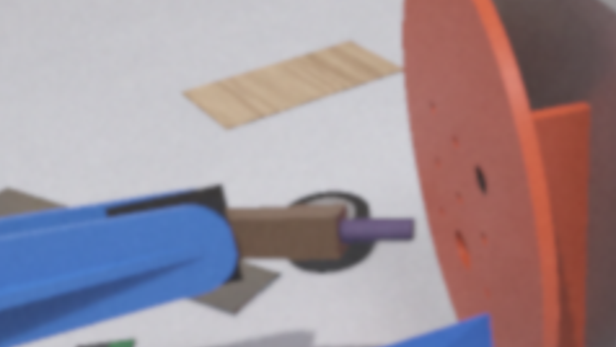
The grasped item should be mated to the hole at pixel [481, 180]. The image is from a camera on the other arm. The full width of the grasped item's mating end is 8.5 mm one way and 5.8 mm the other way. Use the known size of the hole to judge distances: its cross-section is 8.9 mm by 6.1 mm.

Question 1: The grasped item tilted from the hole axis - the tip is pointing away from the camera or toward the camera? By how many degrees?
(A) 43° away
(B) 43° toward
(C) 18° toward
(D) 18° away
C
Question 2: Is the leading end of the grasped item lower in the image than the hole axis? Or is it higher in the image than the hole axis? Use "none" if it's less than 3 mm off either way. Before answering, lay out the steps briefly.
Tip at (414, 229), hole at (481, 180)
Gap along the axis ≈ 18.9 mm
Pushed straight in, it lands at (481, 214)
Its miss has a component of 33.9 px down in the image
Scale that way ≈ 3.74 px/mm
Offset = 33.9 / 3.74 = 9.1 mm
Answer: lower
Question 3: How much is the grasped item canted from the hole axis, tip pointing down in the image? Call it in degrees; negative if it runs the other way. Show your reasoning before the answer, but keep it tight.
Tip at (414, 229)
30 mm back along its center line: (303, 231)
If it were straight, that would be at (302, 253)
The difference has a component of 20.8 px up in the image
At about 3.79 px/mm, that's 20.8 / 3.79 = 5.5 mm
Its tail end leans asin(5.5 / 30) = 11° that way, so its tip points down in the image
Answer: 11
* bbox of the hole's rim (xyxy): [475, 166, 486, 193]
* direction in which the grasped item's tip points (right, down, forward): [1.00, -0.02, -0.06]
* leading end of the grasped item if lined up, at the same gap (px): (411, 194)
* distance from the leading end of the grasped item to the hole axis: 11.9 mm
